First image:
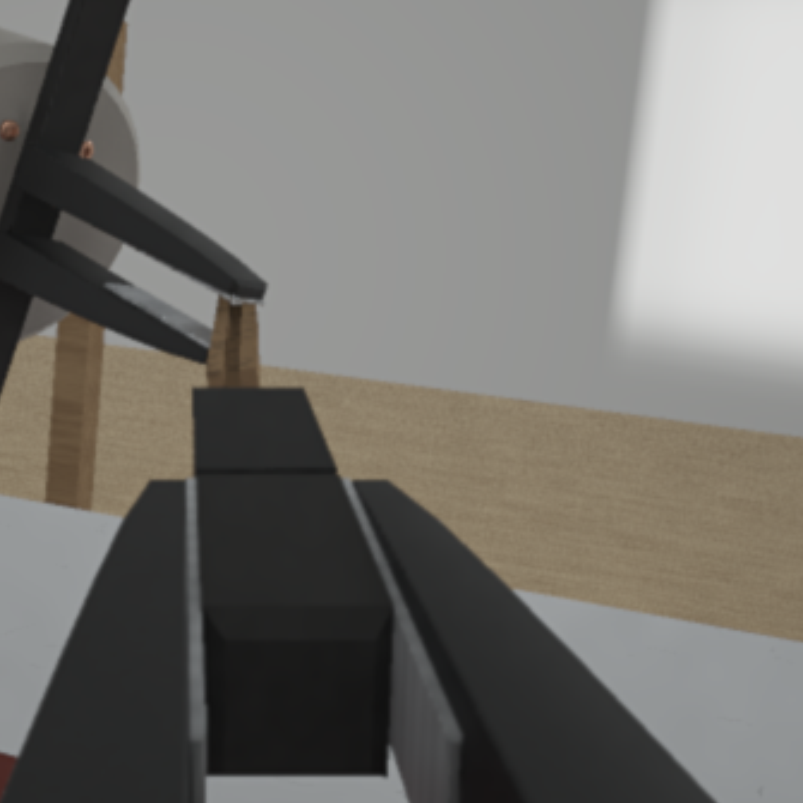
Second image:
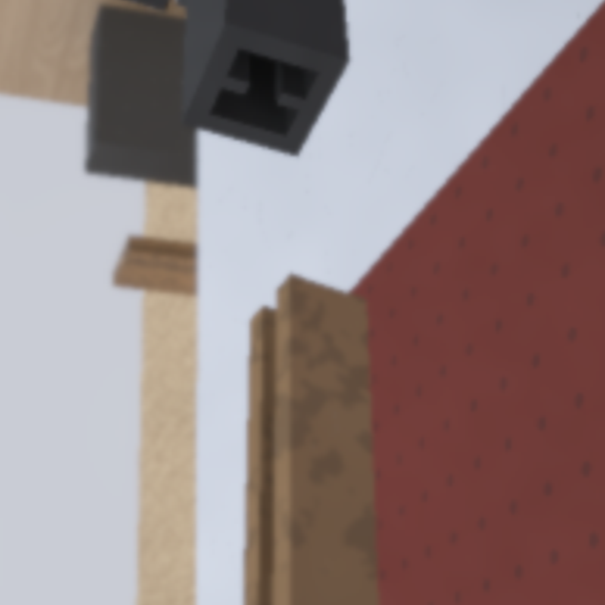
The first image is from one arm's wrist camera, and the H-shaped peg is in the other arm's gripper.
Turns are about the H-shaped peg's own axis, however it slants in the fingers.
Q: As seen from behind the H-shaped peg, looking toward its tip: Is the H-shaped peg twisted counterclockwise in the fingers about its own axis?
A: No
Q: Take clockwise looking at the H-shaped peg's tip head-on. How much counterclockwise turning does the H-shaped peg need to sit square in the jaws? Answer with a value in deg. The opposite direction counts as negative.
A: -25.7
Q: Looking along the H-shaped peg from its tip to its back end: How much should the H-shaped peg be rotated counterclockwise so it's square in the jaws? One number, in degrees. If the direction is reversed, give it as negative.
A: -25.7
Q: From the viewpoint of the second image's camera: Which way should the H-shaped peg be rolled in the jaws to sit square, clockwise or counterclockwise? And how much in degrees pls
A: 25.7 deg counterclockwise
